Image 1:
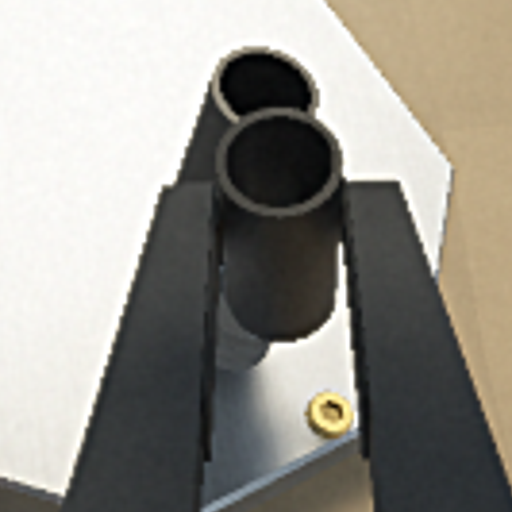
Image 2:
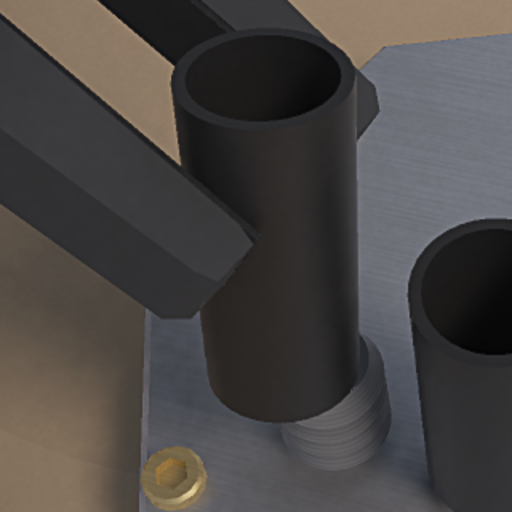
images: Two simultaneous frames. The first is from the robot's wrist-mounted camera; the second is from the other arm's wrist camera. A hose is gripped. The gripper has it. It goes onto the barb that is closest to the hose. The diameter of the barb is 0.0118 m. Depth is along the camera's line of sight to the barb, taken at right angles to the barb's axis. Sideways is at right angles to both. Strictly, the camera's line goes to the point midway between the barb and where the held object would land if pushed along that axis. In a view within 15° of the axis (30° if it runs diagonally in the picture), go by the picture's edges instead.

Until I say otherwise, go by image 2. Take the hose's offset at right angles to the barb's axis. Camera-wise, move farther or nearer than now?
Farther

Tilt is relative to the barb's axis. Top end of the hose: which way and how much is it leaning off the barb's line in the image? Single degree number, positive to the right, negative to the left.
8.0°

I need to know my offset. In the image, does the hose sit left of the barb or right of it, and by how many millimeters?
Left of it, 3.7 mm

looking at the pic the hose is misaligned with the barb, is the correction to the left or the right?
to the right

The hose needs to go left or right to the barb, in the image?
Right

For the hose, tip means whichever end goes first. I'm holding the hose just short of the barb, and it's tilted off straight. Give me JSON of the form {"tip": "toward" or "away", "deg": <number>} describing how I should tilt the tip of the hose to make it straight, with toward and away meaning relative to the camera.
{"tip": "away", "deg": 13.5}
